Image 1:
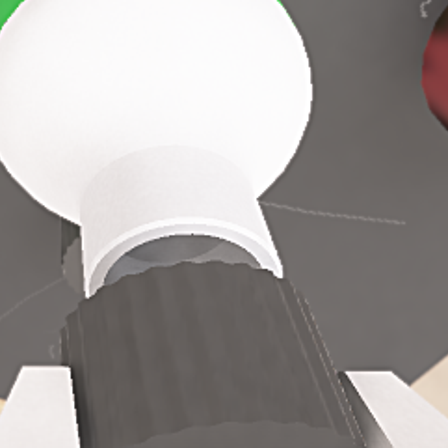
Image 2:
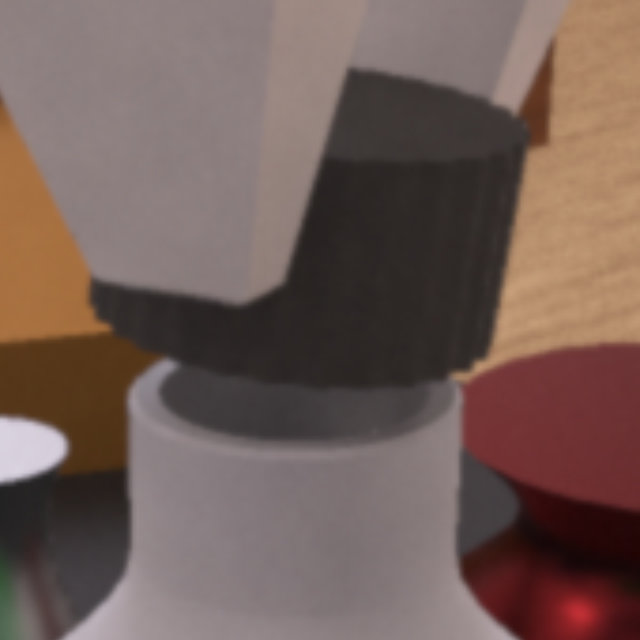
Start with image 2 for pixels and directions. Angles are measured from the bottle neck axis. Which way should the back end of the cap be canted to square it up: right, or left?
It should be canted left.
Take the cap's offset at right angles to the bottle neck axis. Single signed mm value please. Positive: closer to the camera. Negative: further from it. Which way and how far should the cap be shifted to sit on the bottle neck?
-1.2
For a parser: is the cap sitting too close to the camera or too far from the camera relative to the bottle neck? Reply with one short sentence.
It is too close to the camera.
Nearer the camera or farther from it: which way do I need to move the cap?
Farther from it.
